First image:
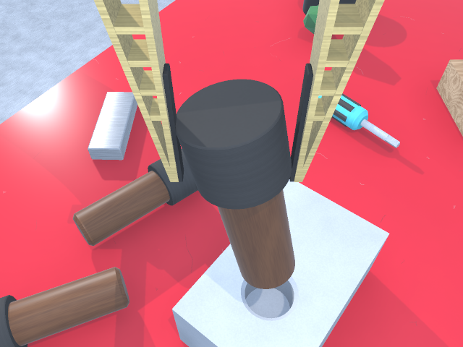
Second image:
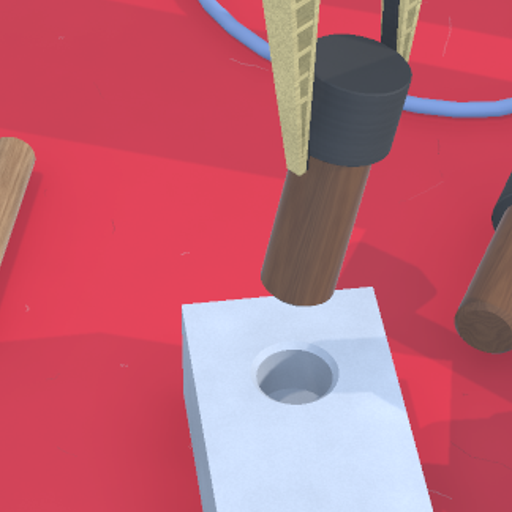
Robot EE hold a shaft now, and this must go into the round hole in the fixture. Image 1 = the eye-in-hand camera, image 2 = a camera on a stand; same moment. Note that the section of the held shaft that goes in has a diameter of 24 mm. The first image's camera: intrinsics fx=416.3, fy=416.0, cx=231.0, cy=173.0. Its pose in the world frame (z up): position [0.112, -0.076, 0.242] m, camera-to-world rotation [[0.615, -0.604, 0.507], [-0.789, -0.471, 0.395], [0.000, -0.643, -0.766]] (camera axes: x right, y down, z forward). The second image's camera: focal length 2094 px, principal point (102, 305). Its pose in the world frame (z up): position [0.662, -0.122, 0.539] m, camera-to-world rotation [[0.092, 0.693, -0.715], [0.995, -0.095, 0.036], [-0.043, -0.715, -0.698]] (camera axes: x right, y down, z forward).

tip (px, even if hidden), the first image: (267, 266)
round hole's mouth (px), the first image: (269, 292)
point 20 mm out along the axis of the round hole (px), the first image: (272, 273)
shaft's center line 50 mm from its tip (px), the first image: (247, 189)
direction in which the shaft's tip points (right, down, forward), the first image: [0.20, 0.69, 0.70]
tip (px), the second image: (296, 286)
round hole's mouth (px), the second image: (294, 372)
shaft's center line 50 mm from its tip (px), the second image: (331, 159)
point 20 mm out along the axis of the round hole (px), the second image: (295, 329)
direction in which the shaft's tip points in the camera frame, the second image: [-0.15, 0.76, 0.63]
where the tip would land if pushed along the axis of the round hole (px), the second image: (293, 361)
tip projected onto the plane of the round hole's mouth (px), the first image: (263, 298)

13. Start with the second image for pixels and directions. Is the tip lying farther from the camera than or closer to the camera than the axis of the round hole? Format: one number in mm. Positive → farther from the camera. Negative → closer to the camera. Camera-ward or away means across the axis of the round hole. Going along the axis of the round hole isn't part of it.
4.9

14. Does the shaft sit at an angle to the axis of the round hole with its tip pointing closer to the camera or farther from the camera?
closer

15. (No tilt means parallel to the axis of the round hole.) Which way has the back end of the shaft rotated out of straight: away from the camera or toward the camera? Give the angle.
Away from the camera, 6°

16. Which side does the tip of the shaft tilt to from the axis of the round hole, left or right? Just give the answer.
left

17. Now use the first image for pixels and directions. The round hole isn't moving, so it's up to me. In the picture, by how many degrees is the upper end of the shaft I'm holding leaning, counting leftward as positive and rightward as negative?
12°
